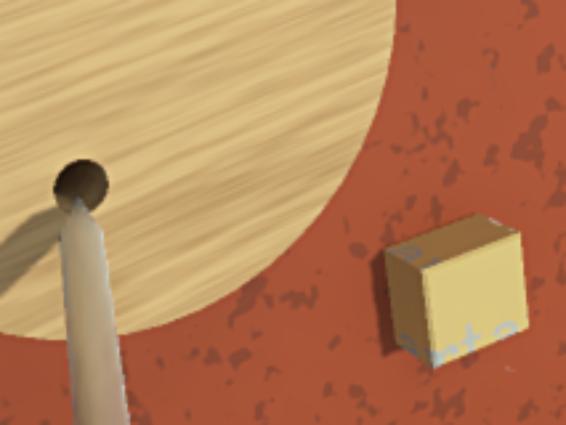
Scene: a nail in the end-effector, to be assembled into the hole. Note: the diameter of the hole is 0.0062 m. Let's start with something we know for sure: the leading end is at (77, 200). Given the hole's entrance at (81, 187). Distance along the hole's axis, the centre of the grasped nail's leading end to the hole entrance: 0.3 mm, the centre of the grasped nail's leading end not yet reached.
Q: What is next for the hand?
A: Swing the nail's tail end 15 degrees to the right and 16 degrees toward the top of the picture, pivoting on its leading end. Move the nail 1.3 mm toward the top of the picture. Then push it straight in.
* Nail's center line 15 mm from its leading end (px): (86, 288)
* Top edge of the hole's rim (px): (80, 159)
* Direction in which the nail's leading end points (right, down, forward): [-0.14, -0.46, 0.88]
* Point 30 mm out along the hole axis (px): (198, 285)
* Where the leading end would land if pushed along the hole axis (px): (76, 199)
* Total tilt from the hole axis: 22 degrees
